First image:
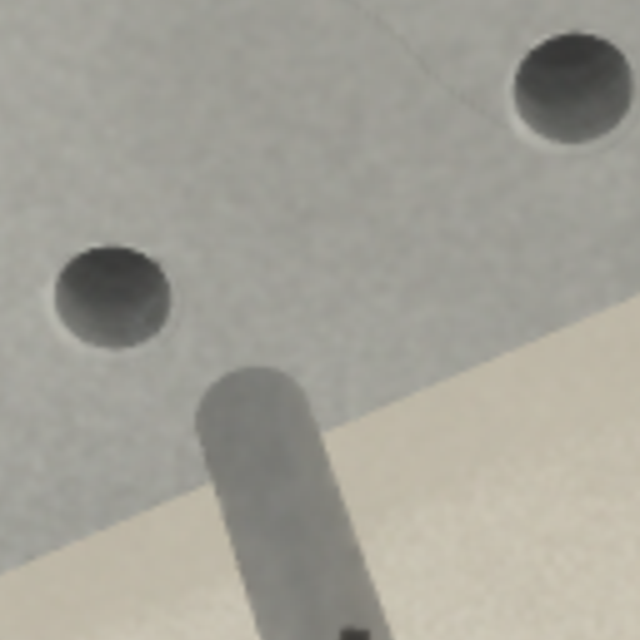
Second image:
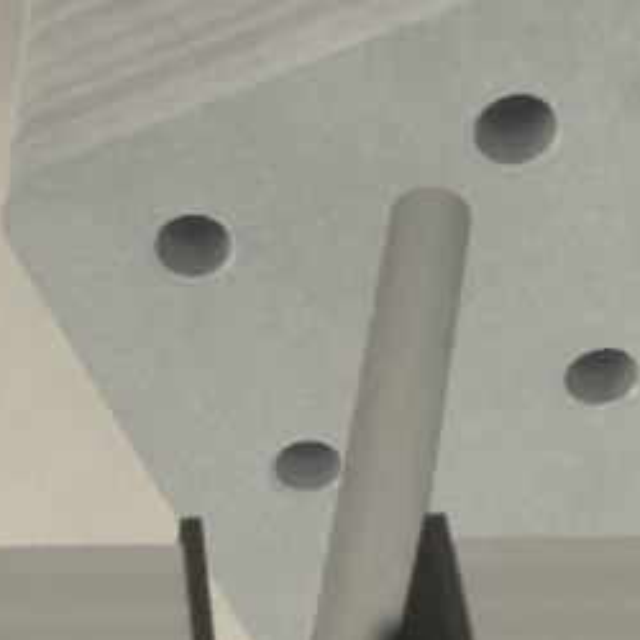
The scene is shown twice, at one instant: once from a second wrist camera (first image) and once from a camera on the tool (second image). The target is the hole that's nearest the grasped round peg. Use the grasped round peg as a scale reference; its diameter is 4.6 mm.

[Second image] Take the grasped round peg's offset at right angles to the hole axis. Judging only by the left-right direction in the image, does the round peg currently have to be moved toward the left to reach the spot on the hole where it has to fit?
No
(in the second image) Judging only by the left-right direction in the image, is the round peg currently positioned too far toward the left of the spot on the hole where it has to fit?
Yes
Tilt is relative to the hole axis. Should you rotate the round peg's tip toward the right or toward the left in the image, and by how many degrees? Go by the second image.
Toward the left, 9°
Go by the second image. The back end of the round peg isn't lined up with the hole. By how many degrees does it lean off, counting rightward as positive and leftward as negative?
-9°
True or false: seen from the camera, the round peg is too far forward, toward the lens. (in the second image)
True
